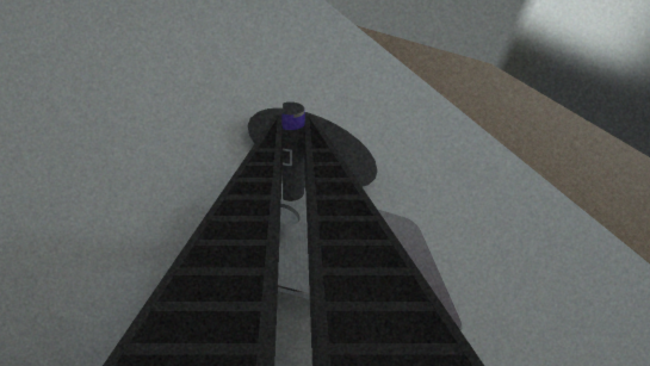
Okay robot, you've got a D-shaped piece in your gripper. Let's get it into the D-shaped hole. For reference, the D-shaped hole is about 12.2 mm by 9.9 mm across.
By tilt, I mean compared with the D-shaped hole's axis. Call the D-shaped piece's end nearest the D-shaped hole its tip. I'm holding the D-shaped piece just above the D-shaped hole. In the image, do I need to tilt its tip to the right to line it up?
No

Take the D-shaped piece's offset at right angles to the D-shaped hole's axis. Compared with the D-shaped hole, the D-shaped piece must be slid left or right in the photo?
Right

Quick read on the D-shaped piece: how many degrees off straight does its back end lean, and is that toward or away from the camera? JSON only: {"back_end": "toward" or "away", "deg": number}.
{"back_end": "toward", "deg": 6}

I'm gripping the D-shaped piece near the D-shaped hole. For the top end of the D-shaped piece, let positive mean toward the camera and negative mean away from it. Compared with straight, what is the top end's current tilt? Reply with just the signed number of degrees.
6
